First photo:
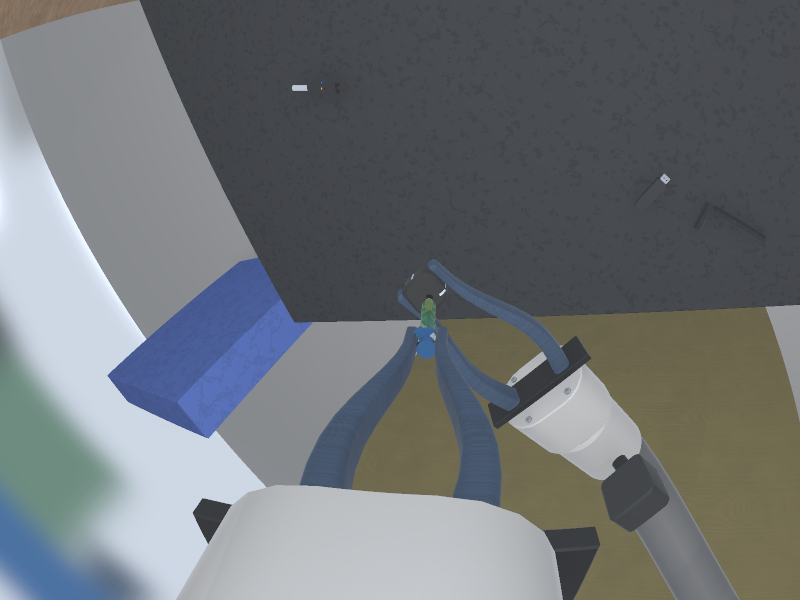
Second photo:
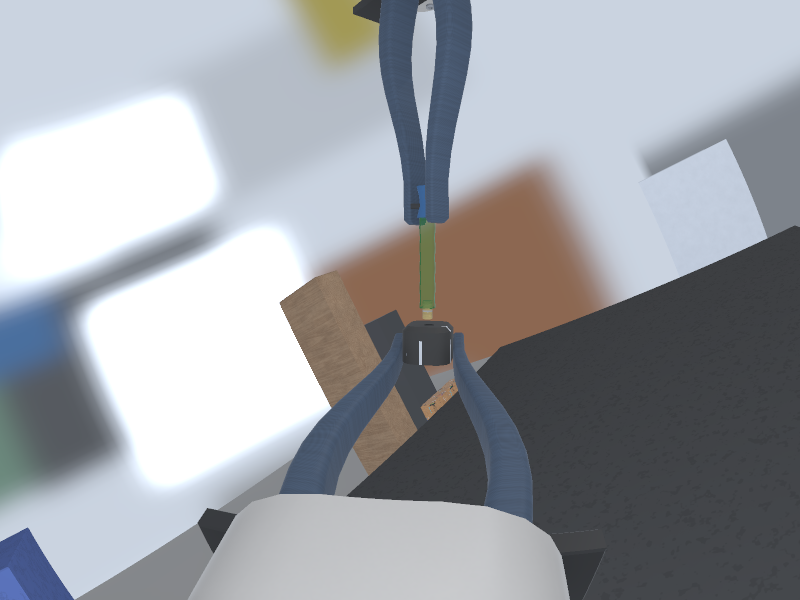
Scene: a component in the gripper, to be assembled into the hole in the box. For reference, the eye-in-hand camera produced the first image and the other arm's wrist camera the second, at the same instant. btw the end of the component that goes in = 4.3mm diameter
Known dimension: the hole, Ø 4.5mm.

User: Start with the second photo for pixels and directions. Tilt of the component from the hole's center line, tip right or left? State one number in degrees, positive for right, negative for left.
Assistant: 0
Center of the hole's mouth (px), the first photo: [429, 298]
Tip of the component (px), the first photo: [429, 301]
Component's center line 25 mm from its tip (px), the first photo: [428, 320]
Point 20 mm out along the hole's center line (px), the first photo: [427, 311]
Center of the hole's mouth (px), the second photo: [429, 324]
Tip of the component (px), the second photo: [427, 318]
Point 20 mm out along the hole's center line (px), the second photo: [429, 278]
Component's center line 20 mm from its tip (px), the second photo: [427, 272]
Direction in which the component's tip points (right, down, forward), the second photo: [0.01, 0.99, 0.14]
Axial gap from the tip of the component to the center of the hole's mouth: 3 mm
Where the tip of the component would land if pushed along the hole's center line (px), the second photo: [427, 325]
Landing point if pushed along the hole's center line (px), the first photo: [429, 299]
